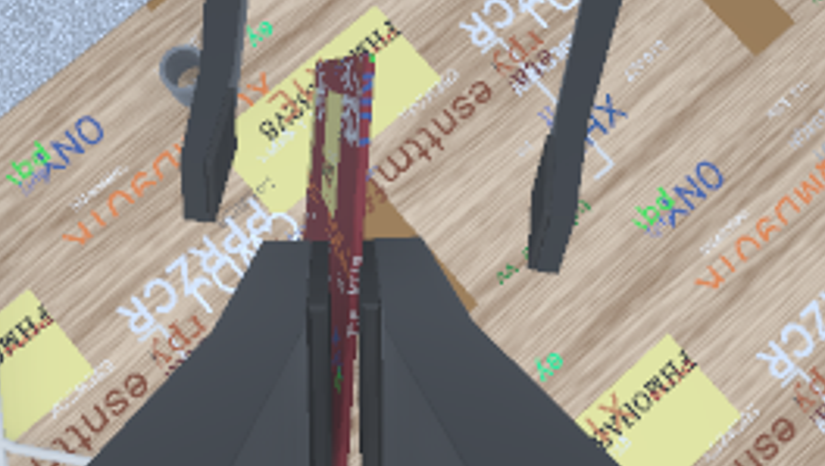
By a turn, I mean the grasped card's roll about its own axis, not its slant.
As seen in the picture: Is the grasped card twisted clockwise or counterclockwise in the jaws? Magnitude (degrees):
clockwise, 5°
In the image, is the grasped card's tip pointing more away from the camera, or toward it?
away
